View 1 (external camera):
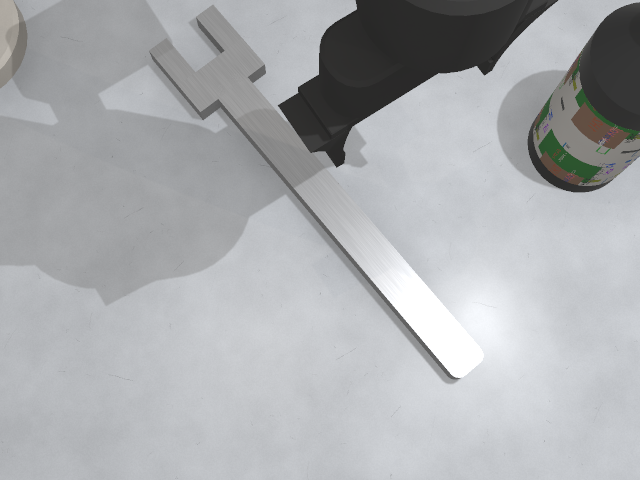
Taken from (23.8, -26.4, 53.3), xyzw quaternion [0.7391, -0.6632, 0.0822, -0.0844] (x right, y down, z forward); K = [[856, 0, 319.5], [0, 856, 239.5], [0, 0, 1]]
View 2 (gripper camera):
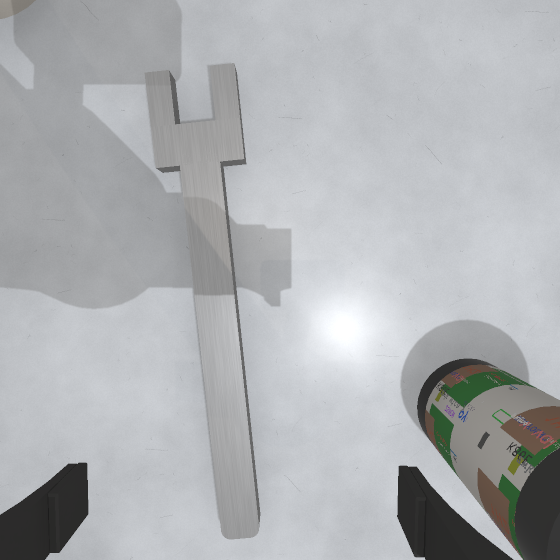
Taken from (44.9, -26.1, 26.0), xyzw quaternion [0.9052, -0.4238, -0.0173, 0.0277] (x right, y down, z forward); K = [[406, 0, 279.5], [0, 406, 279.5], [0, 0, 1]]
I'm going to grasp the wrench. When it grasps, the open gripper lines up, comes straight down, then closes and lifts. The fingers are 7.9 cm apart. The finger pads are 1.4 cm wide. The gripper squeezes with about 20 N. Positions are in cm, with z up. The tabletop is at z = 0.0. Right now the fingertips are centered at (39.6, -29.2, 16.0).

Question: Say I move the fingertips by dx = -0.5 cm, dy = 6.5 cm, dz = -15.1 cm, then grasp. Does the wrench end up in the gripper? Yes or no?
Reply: Yes

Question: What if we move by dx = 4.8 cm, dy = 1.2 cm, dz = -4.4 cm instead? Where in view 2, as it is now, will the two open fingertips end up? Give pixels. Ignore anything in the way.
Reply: (203, 297) and (424, 299)
